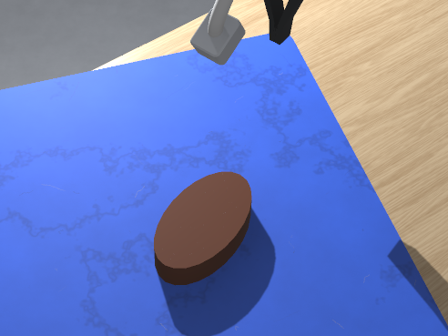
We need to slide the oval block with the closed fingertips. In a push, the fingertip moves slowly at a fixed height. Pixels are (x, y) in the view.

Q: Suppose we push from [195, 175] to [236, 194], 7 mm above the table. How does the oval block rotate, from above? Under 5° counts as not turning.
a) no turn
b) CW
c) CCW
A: b
